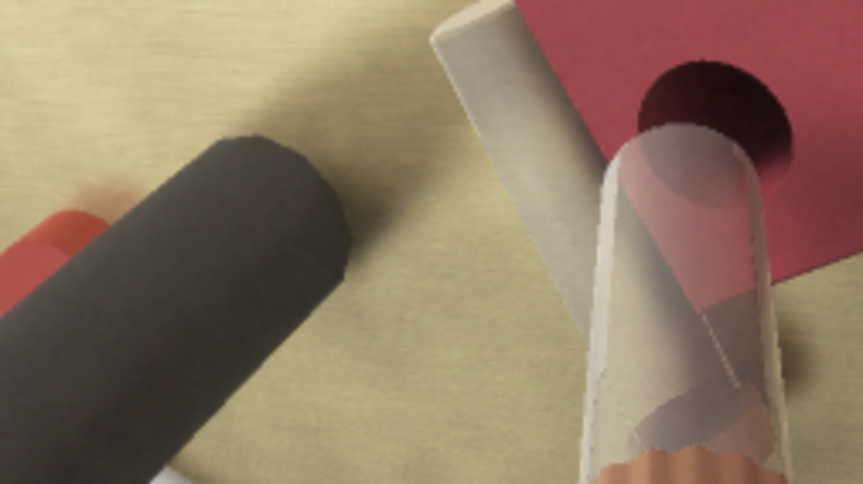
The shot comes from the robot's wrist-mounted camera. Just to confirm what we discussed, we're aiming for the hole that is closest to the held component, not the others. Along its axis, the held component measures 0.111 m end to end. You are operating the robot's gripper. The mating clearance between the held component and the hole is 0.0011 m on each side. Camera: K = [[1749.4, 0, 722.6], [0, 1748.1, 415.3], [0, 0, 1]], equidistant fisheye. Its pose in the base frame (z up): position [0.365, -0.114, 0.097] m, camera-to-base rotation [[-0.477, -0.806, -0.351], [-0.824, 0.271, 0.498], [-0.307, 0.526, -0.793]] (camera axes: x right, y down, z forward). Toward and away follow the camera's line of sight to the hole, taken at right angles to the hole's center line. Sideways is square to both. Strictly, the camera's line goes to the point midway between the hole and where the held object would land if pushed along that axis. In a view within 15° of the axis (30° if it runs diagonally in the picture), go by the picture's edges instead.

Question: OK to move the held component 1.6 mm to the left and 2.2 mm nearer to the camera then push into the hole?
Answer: No. Tilt the held component's tail end 15° to the left and 13° further from the camera, pivoting on its tip. Then make that move, and slide it straight in.

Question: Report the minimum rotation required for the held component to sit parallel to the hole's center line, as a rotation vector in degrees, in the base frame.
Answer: [-18, 8, 0]

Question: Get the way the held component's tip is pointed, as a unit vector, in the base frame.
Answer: [0.13, 0.31, -0.94]

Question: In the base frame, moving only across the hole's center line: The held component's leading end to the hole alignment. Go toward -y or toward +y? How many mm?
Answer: 1.3 mm -y
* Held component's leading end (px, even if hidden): (681, 194)
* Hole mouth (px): (714, 136)
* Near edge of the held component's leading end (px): (719, 139)
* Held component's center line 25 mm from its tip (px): (682, 264)
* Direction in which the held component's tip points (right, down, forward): [-0.03, -0.52, 0.85]
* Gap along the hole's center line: 17.3 mm
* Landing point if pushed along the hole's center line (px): (715, 151)
